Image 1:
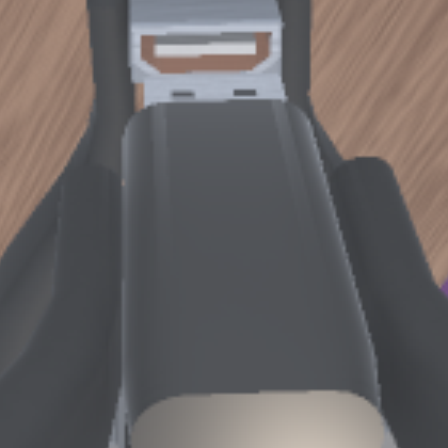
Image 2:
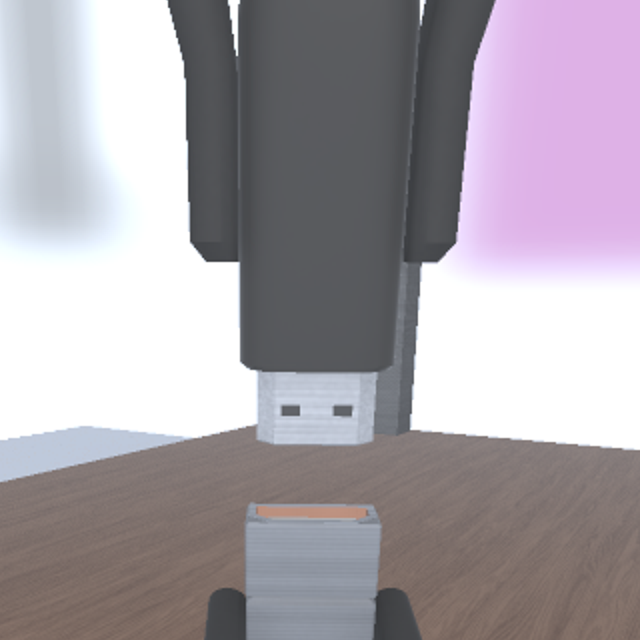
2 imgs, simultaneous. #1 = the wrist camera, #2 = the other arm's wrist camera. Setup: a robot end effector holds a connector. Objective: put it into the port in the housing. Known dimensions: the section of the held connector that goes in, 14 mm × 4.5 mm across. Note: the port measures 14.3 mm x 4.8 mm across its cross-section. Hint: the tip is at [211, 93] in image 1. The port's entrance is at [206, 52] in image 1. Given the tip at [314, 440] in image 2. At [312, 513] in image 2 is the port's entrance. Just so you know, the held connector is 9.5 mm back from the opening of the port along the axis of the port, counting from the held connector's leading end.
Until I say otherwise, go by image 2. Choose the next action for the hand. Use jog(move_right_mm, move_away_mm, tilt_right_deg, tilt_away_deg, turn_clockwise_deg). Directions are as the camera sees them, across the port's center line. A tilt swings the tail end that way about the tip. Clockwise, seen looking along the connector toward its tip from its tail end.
jog(0.0, 0.0, 0, 0, 0)
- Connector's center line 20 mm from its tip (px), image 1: [225, 200]
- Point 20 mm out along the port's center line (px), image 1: [218, 145]
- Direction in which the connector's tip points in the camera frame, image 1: [-0.02, -0.45, 0.89]
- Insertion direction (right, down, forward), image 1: [-0.02, -0.45, 0.89]
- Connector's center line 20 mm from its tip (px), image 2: [320, 266]
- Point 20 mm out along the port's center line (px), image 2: [317, 353]
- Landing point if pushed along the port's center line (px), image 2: [312, 513]
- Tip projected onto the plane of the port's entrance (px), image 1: [206, 52]
